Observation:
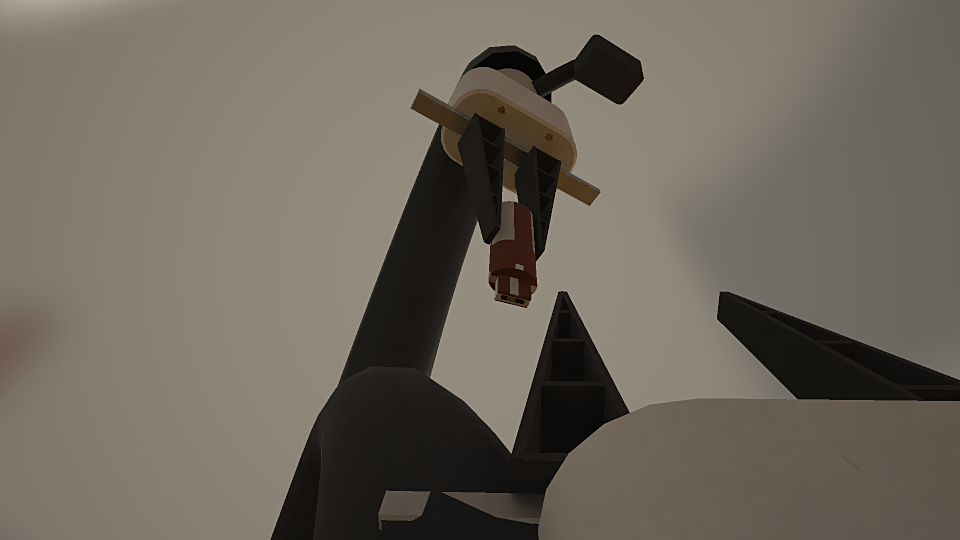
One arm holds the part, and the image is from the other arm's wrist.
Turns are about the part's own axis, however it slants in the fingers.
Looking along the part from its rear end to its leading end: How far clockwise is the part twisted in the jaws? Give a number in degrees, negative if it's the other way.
14
